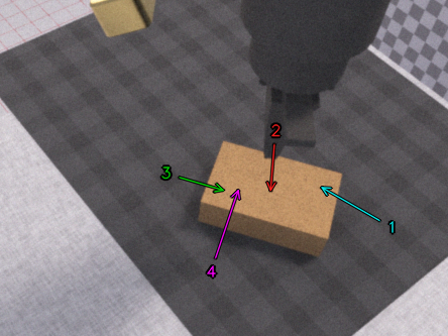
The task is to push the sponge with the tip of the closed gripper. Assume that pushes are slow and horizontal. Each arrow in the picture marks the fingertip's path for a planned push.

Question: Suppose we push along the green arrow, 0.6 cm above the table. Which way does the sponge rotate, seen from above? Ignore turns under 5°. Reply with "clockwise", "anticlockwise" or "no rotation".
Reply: no rotation
